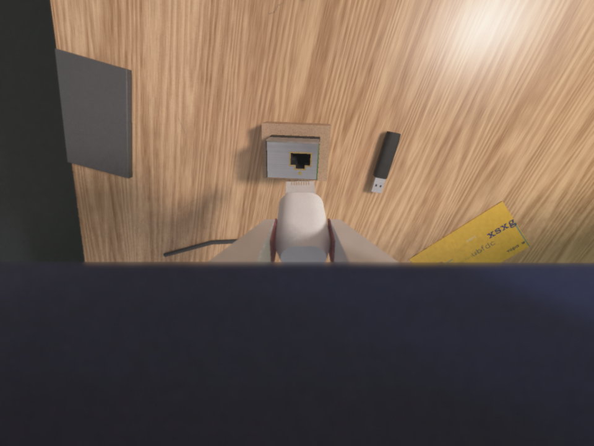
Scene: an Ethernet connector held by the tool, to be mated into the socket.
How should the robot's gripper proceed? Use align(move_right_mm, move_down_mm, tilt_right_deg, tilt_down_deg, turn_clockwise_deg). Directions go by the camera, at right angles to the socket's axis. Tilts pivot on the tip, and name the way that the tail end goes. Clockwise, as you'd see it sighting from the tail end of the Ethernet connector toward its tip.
align(-2.7, -2.1, -4, -9, 2)
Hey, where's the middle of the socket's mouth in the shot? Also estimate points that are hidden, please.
(300, 159)
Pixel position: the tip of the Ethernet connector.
(300, 188)
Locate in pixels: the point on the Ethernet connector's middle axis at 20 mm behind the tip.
(301, 212)
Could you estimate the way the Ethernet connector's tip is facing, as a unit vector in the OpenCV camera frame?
[-0.01, -0.55, 0.83]
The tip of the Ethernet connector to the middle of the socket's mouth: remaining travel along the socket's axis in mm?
Can't tell exactly from nearly end-on: probably 51 to 68 mm. A look from the side would settle it.
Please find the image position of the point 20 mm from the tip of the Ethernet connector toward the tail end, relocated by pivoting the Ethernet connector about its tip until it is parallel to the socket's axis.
(297, 204)
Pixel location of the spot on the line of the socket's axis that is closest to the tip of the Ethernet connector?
(293, 183)
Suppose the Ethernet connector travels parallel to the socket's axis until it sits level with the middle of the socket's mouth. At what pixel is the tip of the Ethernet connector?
(304, 162)
